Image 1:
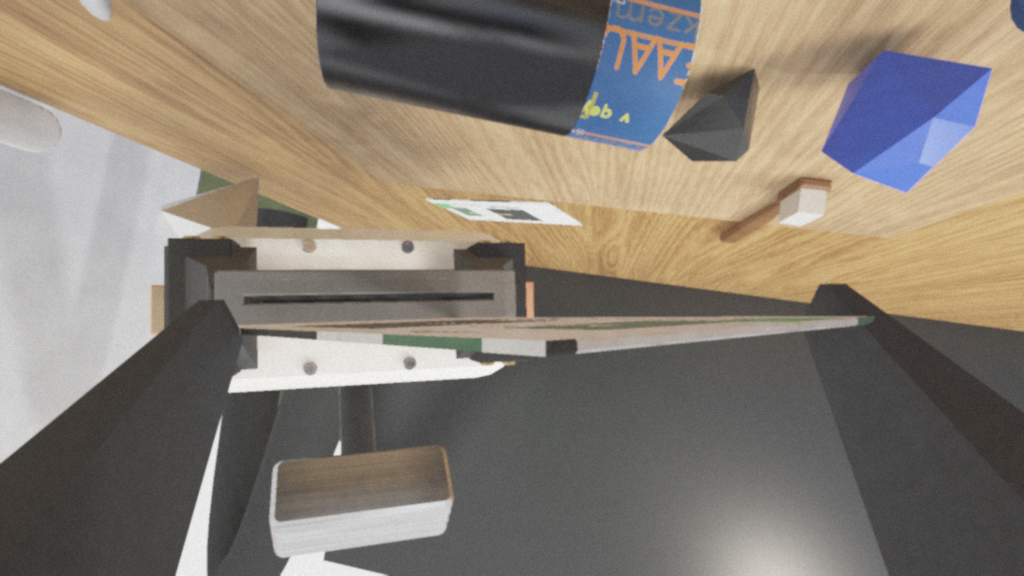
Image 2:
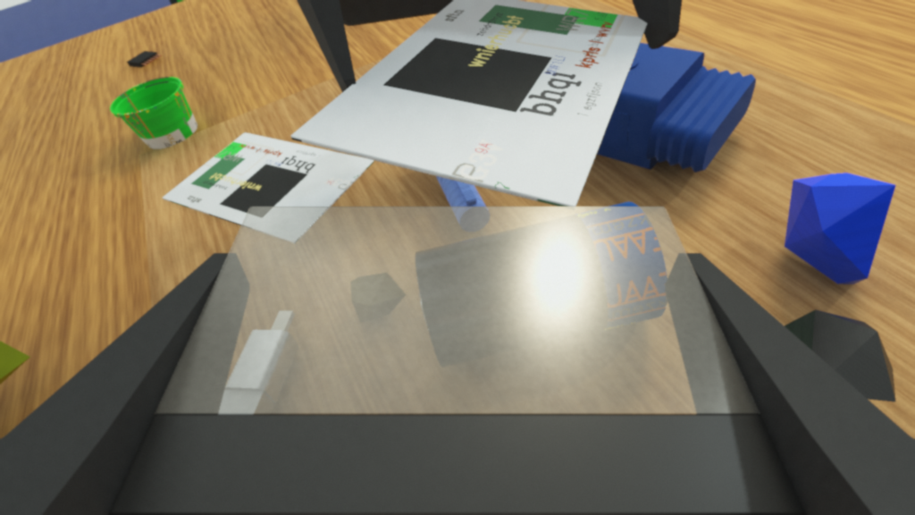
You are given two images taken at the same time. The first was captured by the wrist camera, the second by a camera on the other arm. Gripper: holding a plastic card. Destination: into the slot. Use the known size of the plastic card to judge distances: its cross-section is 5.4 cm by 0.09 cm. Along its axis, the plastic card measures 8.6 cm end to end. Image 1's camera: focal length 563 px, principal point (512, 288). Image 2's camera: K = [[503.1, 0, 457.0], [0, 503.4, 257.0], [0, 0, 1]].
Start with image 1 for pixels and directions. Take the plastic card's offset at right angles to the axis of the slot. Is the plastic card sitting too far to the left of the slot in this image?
Yes
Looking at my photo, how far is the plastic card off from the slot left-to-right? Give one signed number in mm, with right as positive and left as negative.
-6.2 mm
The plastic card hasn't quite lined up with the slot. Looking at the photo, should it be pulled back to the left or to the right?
It should be pulled back to the right.
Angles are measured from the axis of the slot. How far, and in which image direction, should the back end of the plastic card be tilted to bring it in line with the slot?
23° to the left
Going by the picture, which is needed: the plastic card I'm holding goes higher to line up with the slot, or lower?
higher
